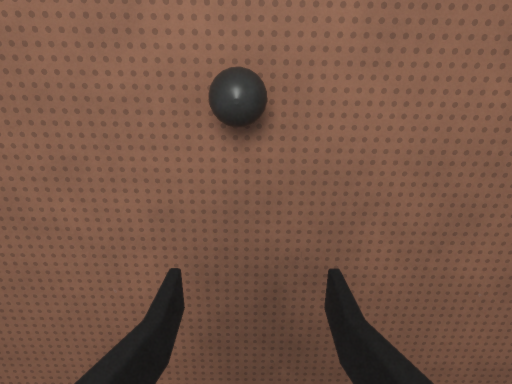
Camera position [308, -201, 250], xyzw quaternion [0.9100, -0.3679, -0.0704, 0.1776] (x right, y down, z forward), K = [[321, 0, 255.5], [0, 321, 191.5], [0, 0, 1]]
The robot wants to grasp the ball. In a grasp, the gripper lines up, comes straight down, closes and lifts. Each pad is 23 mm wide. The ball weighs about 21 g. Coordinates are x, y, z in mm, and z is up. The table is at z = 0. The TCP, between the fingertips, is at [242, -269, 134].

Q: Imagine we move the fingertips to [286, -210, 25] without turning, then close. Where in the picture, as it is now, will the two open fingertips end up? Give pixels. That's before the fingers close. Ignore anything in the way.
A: [194, 96] and [288, 96]

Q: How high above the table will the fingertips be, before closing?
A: 25 mm

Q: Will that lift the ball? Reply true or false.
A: true
